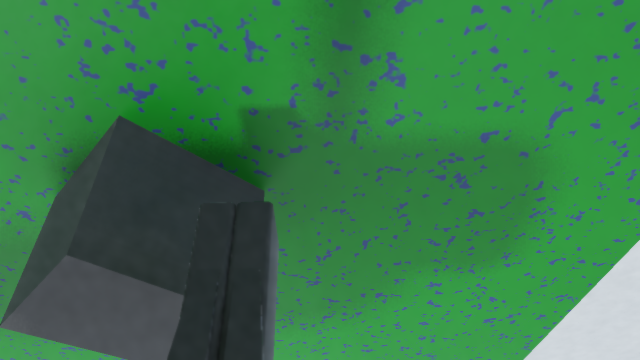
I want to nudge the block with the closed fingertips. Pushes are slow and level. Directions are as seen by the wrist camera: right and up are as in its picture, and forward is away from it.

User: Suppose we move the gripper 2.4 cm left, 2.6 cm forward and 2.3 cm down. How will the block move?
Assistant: It slides, and turns clockwise by about 10° (seen from above).

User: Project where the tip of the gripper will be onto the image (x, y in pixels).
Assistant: [171, 297]
